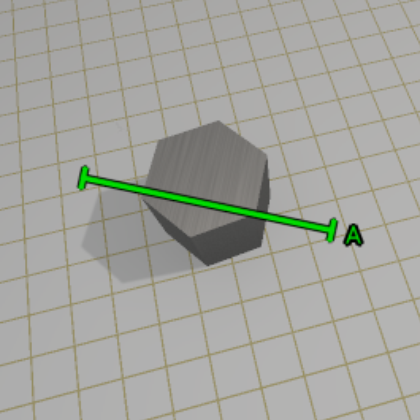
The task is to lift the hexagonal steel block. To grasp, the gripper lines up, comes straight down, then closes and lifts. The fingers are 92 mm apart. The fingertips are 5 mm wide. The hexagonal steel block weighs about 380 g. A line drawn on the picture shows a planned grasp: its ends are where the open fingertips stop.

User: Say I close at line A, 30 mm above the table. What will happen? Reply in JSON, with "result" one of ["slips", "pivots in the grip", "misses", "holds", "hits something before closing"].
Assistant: {"result": "holds"}
